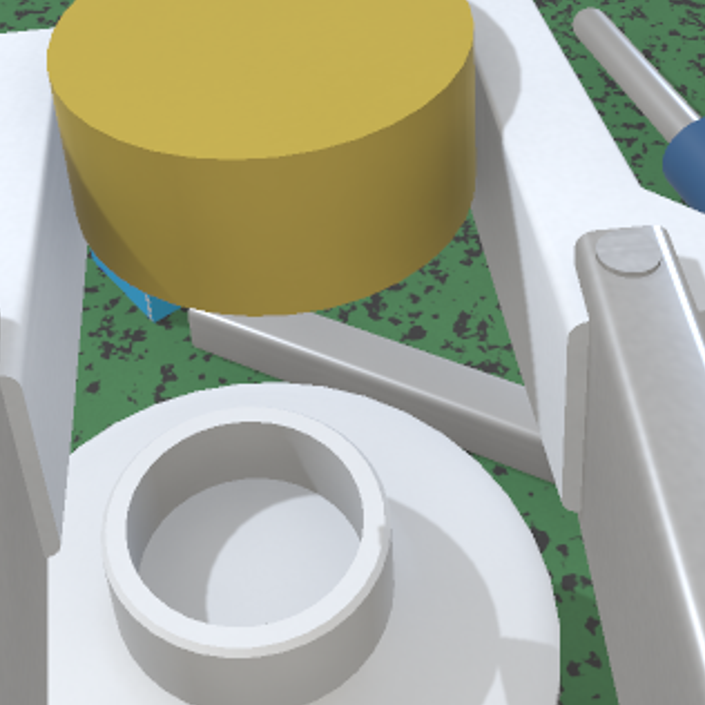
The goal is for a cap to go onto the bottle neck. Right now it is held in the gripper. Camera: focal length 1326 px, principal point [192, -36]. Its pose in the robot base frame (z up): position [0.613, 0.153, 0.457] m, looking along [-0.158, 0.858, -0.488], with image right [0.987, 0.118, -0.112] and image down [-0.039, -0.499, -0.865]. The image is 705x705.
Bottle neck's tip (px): [243, 516]
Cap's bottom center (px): [272, 175]
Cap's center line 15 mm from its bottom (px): [259, 50]
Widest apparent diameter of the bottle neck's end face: 279 px
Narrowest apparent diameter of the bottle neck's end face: 238 px
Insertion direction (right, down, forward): [0.11, 0.87, 0.49]
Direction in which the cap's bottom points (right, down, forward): [0.11, 0.87, 0.48]
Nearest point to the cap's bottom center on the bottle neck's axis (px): [197, 186]
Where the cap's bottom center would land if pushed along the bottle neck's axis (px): [307, 507]

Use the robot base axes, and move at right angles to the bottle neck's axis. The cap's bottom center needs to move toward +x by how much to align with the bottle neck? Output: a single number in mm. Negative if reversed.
-7.5

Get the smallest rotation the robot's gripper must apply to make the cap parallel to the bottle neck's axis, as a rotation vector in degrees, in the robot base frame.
[1, 0, 0]

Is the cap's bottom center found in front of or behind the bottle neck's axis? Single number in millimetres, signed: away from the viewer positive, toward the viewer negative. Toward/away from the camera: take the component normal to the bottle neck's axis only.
0.3

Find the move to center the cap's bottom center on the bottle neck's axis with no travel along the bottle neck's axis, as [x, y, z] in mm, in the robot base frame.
[-7.5, -1.5, 0.0]

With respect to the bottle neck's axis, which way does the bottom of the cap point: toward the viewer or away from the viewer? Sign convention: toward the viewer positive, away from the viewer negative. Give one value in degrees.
1

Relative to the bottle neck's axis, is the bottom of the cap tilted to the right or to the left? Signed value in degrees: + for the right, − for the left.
0
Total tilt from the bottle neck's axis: 1 degree
